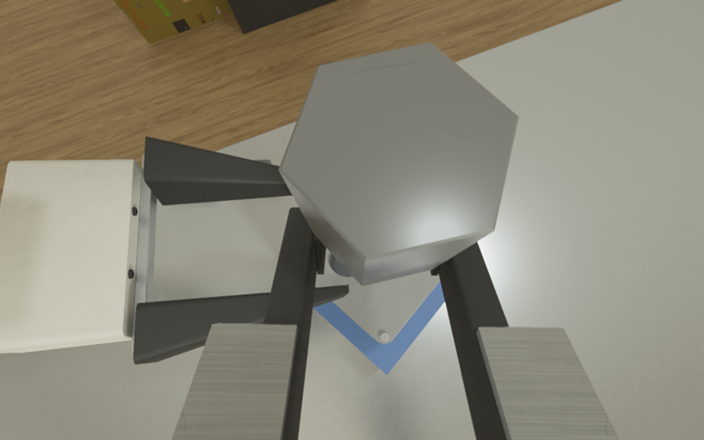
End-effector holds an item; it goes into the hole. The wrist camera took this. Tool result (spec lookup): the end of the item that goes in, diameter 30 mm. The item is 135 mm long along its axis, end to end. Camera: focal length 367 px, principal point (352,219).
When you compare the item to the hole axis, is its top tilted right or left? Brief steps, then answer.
Bottom at (372,257)
50 mm back along its center line: (377,238)
If it were straight, that would be at (371,237)
The difference has a component of 6.0 px right
At about 2.5 px/mm, that's 6.0 / 2.5 = 2.4 mm
Its top leans asin(2.4 / 50) = 3° that way, so its bottom points left
Final answer: right
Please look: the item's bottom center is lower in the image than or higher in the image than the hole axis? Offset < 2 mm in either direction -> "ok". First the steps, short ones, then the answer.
Bottom at (372,257), hole at (348,255)
Gap along the axis ≈ 65.6 mm
Pushed straight in, it lands at (373,271)
Its miss has a component of 16.3 px toward the bottom of the picture
Scale that way ≈ 1.4 px/mm
Offset = 16.3 / 1.4 = 11.6 mm
Final answer: lower
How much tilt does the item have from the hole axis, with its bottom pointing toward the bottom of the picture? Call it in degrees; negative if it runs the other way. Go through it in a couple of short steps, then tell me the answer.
Bottom at (372,257)
50 mm back along its center line: (377,238)
If it were straight, that would be at (371,237)
The difference has a component of 1.1 px toward the bottom of the picture
At about 2.44 px/mm, that's 1.1 / 2.44 = 0.5 mm
Its top leans asin(0.5 / 50) = 1° that way, so its bottom points toward the top of the picture
Final answer: -1
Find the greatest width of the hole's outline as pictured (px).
42
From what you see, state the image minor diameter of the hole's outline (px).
41
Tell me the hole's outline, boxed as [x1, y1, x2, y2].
[327, 235, 369, 277]
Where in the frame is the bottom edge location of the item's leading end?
(372,285)
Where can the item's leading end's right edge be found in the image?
(400,256)
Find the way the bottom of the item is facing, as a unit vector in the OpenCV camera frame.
[0.02, 0.25, 0.97]
